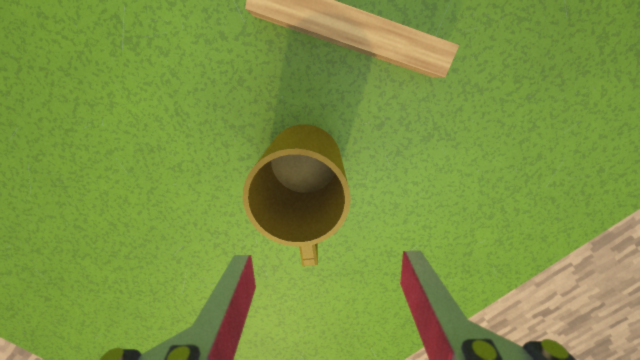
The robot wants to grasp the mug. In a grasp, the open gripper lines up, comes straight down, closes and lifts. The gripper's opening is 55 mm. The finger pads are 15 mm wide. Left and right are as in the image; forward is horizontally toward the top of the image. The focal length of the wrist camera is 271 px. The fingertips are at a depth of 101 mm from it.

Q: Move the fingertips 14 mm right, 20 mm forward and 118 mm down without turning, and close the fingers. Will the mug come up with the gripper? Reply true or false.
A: false
